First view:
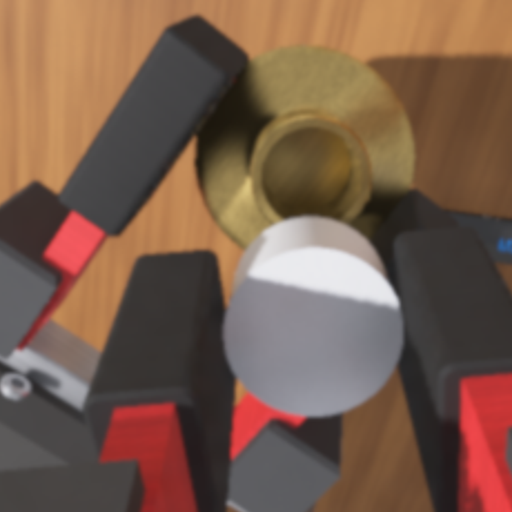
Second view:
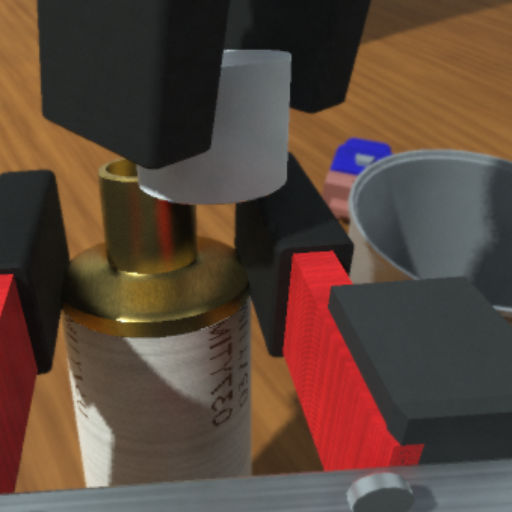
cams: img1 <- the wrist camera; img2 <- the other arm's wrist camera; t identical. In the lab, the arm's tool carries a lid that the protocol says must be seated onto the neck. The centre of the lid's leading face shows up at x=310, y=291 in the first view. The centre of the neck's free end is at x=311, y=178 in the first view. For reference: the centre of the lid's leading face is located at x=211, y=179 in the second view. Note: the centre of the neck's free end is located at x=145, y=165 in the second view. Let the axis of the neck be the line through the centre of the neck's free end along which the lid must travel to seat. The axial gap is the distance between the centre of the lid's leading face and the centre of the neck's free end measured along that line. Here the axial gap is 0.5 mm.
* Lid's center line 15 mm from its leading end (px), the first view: x=313, y=327
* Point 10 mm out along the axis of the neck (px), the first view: x=315, y=189
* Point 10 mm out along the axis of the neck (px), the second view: x=141, y=110
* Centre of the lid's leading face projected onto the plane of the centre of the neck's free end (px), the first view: x=309, y=290
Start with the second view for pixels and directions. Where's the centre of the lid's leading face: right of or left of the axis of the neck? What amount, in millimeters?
Right, 11 mm
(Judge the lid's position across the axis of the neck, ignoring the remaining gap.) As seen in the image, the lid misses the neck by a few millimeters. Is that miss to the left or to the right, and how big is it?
To the right, 11 mm
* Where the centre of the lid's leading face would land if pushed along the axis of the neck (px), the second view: x=211, y=182
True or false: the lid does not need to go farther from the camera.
False
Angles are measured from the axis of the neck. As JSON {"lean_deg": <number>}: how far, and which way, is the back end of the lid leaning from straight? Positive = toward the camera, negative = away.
{"lean_deg": 2}
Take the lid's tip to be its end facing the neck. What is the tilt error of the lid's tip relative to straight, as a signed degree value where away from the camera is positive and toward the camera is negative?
+2°
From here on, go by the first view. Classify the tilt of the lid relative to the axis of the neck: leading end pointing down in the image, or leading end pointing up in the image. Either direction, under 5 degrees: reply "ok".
ok
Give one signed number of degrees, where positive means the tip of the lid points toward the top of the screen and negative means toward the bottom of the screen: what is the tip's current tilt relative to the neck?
2
